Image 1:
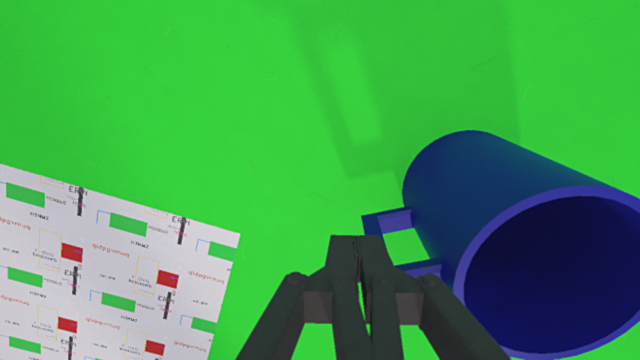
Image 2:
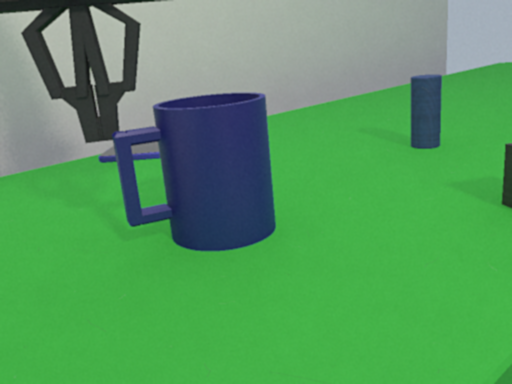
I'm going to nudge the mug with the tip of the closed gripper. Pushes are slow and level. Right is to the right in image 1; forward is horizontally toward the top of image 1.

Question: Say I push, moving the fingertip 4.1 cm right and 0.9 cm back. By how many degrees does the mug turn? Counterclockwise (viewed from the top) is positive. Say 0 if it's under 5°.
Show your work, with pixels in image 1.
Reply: The push goes from (354, 248) to (452, 268).
In image 1, it goes mostly right.
The center of mass is at (479, 220). Projected to the push's height, it's at (514, 257).
The push's line passes below the center of mass.
Pushing right, below the center of mass, turns it counterclockwise.
Answer: 11

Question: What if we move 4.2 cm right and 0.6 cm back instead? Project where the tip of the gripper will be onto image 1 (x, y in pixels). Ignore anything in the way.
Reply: (456, 263)

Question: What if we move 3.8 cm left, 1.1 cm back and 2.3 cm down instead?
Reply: (273, 241)

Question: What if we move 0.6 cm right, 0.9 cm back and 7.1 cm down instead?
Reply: (355, 200)

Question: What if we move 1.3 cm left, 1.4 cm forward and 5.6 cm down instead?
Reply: (326, 172)
